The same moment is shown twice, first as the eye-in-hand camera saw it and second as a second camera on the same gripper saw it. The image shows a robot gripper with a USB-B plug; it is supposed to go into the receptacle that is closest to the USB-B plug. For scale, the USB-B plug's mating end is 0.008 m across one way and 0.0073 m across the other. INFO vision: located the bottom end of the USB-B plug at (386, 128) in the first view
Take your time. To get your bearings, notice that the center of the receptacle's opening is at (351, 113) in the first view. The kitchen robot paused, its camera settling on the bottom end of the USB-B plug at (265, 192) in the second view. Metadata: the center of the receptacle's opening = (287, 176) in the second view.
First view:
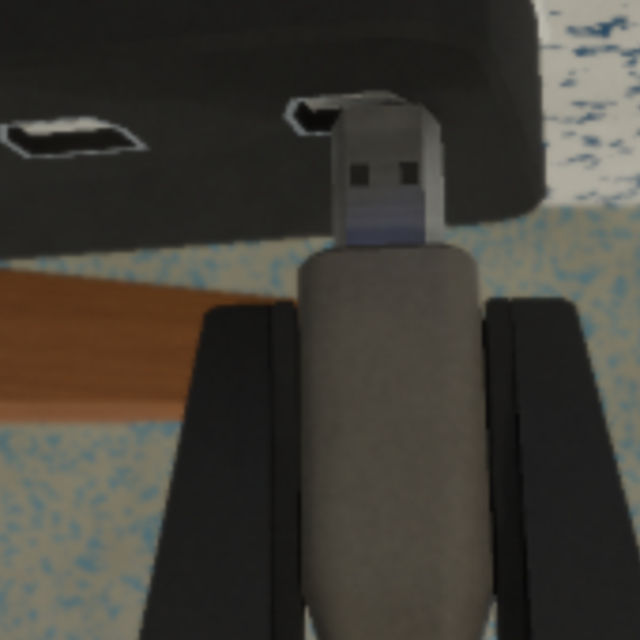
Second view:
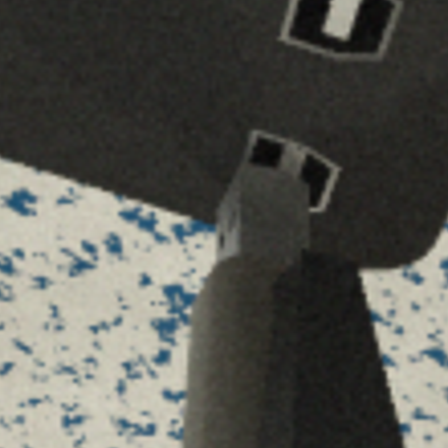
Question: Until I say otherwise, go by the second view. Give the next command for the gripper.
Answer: Swing the USB-B plug's rear end 13 deg left, pivoting on its tip. Turn it 7 deg counterclockwise, as seen from its rear end. Move the USB-B plug 1.6 mm right and 2.2 mm towards the camera. Then slide it straight in.
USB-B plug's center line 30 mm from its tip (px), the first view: (397, 516)
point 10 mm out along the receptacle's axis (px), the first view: (357, 247)
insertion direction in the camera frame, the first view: [-0.05, -1.00, 0.07]
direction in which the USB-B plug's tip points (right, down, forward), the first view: [-0.04, -0.95, 0.29]
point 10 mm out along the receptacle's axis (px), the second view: (263, 253)
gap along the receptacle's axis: 0.9 mm
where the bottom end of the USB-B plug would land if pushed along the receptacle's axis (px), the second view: (267, 185)
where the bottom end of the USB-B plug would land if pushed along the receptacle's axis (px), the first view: (385, 116)
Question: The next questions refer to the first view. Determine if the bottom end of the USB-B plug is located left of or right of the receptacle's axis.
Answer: right
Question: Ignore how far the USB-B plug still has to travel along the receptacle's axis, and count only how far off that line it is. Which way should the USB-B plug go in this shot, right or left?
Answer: It should go left.
